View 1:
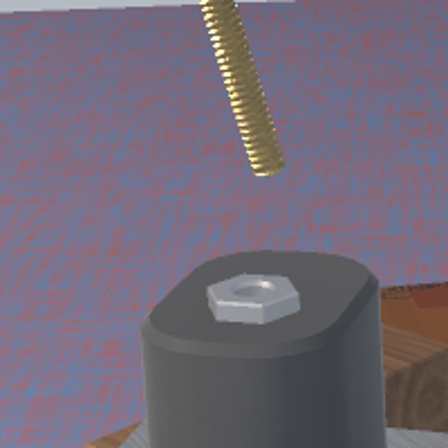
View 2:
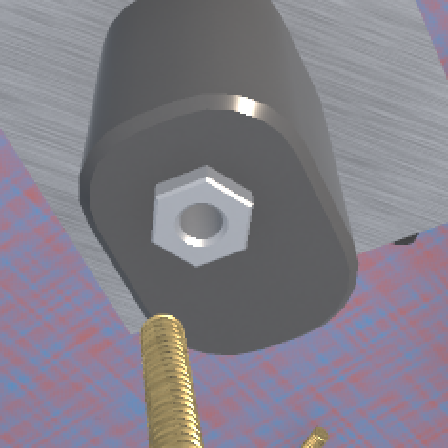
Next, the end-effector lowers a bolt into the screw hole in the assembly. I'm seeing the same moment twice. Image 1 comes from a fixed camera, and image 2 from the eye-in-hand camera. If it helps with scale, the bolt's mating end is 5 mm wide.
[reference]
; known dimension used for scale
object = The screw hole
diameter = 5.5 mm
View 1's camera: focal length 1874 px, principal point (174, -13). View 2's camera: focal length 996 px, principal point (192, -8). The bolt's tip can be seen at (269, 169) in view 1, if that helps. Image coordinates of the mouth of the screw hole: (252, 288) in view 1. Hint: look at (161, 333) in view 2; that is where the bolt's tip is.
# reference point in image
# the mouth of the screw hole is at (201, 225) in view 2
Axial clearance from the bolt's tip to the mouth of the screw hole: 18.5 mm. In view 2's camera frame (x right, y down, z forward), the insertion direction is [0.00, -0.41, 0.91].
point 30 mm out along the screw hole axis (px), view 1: (240, 87)
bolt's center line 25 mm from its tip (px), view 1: (219, 7)
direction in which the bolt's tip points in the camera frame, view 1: [0.29, 0.92, 0.27]
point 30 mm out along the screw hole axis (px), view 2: (203, 414)
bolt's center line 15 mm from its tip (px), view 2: (172, 416)
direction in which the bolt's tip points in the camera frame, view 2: [-0.10, -0.19, 0.98]
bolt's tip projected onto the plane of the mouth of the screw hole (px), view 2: (166, 227)
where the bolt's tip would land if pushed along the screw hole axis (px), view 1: (276, 294)
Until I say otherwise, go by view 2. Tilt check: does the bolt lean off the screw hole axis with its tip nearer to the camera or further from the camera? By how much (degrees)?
further, 13 deg
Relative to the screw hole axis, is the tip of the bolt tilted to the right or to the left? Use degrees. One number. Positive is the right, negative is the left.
-5
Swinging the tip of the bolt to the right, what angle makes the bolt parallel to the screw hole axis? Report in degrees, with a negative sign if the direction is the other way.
5
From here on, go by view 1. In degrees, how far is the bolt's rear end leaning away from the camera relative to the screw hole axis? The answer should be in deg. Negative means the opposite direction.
-6
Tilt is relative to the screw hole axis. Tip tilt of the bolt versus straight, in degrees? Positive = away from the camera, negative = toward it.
+6°
